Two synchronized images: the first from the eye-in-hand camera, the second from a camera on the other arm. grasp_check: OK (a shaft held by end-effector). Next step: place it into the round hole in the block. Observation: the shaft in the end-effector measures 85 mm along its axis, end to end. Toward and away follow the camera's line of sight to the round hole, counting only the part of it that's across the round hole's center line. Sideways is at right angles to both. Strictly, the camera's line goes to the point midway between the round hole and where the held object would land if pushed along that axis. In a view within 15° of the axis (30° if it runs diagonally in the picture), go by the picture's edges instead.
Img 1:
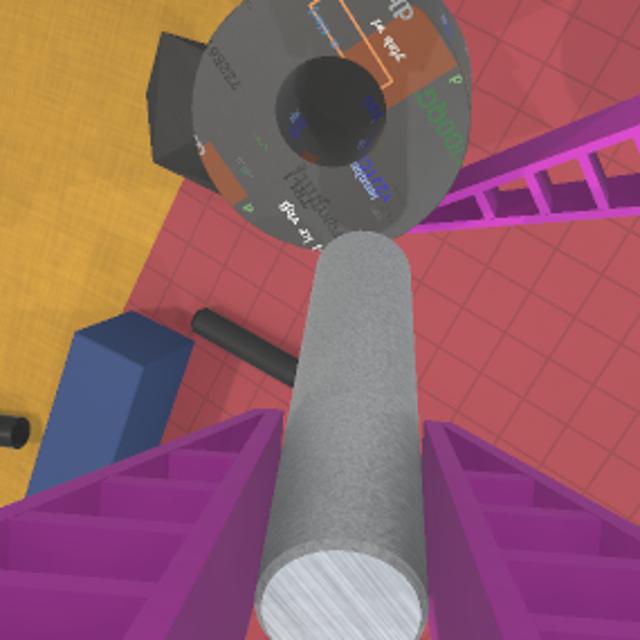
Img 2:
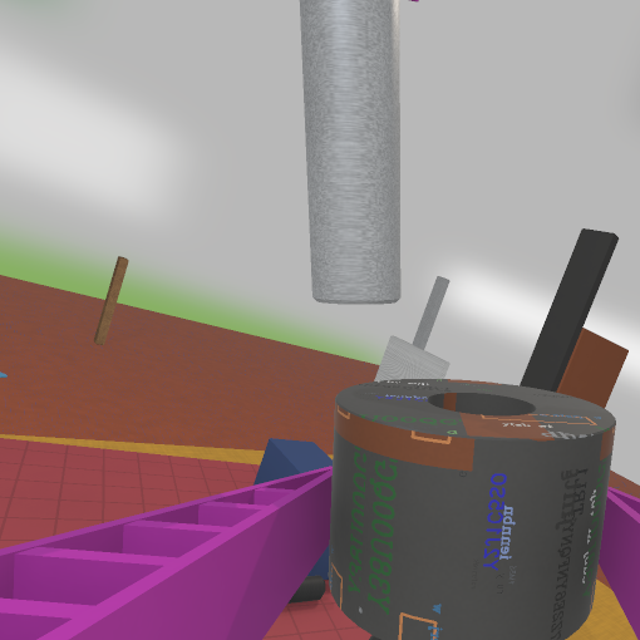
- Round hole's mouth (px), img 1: [330, 112]
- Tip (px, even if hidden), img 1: [362, 273]
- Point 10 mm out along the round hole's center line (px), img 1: [322, 125]
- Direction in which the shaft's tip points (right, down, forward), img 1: [0.07, -0.40, 0.92]
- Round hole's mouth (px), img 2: [481, 403]
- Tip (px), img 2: [357, 301]
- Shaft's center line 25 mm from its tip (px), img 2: [354, 173]
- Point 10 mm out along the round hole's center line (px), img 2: [485, 354]
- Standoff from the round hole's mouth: 19 mm
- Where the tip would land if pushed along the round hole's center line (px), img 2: [353, 389]
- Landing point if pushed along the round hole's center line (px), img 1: [373, 238]
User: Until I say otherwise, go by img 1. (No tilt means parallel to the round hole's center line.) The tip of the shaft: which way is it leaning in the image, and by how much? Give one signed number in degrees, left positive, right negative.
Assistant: 5°
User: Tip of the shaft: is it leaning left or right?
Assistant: Left.
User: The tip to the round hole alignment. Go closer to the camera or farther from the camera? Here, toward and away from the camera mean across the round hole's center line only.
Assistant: Closer
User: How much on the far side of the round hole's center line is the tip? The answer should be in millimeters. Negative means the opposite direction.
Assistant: +21
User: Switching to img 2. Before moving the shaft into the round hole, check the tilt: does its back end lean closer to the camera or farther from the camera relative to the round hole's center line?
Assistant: Closer
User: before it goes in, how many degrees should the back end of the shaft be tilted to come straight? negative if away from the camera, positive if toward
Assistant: -4°
